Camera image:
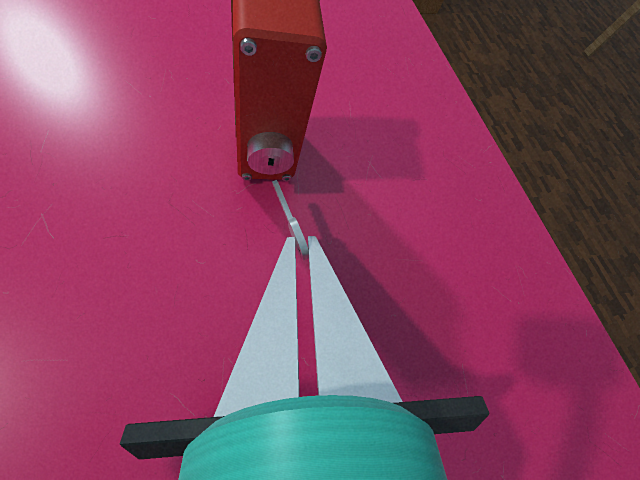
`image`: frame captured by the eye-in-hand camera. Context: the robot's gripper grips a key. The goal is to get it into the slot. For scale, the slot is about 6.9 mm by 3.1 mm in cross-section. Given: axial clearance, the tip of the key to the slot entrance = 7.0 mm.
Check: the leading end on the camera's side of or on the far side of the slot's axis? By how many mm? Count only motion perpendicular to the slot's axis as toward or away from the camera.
far side, 8.6 mm

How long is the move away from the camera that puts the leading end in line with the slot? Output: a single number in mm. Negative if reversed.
-8.6

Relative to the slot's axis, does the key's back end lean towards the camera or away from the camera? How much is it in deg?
away, 3°

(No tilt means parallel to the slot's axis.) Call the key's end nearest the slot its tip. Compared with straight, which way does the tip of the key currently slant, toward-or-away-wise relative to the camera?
Toward the camera

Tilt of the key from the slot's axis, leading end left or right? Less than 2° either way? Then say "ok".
left

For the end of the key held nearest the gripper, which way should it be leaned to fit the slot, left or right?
left

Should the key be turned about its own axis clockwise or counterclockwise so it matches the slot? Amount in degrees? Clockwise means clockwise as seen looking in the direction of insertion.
Unclear from this view: somewhere between 23° clockwise and 10° counterclockwise. I'd look again from closer, or from another side.

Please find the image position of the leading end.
(274, 181)

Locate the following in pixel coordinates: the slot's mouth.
(271, 161)

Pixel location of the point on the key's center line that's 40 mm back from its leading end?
(301, 246)

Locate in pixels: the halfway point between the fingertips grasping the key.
(301, 241)

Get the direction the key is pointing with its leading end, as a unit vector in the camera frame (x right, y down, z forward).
[-0.39, -0.88, 0.28]

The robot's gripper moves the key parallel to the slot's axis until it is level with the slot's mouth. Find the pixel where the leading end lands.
(273, 170)
